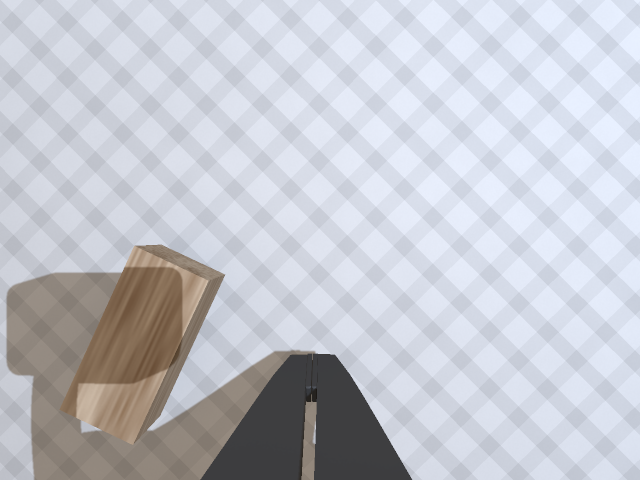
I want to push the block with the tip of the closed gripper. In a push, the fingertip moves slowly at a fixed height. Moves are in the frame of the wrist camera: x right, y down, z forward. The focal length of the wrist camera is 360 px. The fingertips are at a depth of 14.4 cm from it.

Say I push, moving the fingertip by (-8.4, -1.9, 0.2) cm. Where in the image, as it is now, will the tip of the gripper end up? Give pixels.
(105, 310)

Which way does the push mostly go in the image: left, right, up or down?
left

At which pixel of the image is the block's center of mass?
(148, 337)

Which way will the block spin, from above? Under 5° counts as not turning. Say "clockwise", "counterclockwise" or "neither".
counterclockwise
